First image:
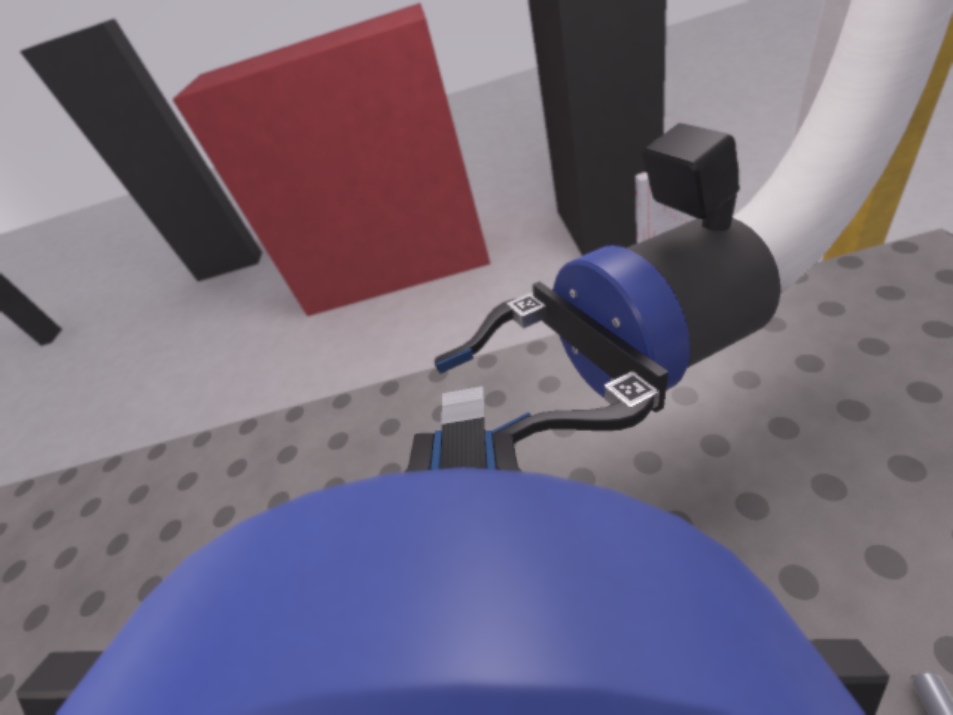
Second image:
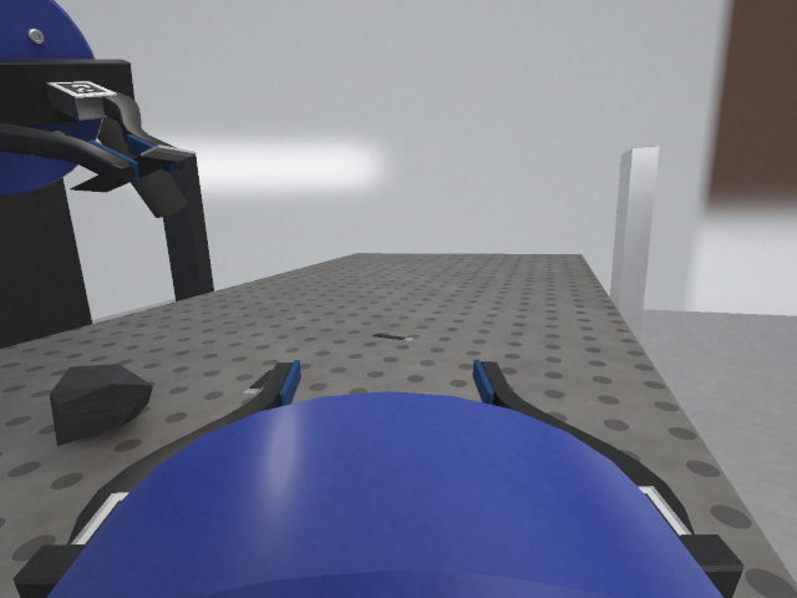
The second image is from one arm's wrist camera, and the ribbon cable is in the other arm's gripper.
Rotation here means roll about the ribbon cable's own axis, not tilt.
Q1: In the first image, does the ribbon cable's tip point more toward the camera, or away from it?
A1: away

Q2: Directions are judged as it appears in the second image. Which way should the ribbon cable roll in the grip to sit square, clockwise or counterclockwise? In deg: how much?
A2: counterclockwise, 19°
